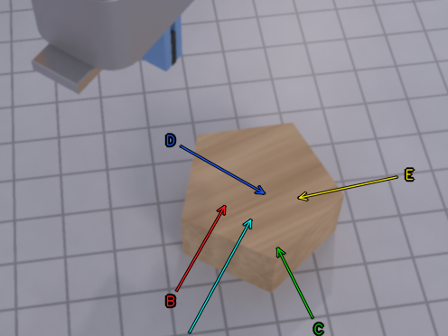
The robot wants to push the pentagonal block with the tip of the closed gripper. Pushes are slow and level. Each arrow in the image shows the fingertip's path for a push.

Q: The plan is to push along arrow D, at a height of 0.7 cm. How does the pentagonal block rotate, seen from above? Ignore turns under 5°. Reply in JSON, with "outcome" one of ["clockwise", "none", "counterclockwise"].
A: {"outcome": "clockwise"}
